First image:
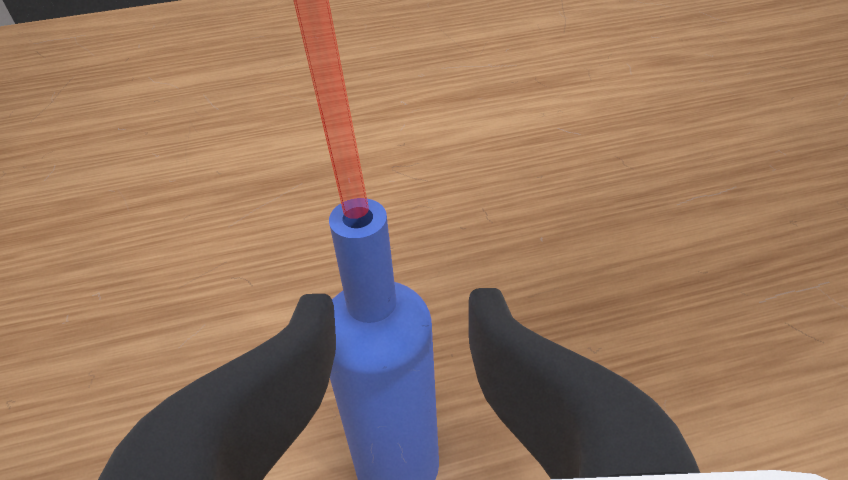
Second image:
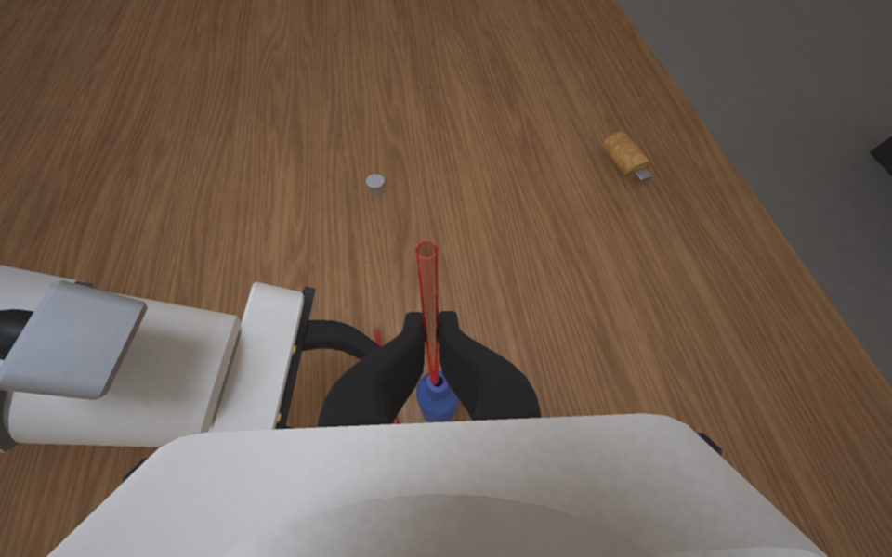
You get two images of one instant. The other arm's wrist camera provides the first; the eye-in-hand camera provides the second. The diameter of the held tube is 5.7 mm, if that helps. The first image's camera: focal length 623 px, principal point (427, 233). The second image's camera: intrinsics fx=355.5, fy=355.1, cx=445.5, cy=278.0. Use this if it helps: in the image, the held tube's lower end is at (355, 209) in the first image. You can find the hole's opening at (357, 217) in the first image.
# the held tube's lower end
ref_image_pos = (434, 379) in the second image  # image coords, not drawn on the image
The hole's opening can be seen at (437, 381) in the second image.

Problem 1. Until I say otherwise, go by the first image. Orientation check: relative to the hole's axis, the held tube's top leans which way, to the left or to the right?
left
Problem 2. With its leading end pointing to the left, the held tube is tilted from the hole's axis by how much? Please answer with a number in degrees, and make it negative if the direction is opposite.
-2
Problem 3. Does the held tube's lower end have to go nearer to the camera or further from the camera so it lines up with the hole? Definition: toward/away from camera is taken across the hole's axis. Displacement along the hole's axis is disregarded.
further
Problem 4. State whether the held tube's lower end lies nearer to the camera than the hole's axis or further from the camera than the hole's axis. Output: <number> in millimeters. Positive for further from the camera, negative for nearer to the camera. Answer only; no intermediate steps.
-2.0
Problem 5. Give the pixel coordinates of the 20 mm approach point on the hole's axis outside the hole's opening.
(346, 147)
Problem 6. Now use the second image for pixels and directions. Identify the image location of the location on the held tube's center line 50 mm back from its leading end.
(432, 354)
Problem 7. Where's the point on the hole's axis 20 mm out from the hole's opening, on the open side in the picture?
(437, 374)
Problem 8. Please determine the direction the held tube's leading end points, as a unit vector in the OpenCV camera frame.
[-0.02, 0.49, 0.87]
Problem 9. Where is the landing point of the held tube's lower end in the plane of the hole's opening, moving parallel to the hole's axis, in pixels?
(434, 381)
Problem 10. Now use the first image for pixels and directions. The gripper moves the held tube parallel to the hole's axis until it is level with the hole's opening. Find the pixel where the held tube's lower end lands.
(358, 223)
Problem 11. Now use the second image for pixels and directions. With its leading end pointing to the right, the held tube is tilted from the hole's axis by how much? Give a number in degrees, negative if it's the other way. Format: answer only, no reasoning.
0
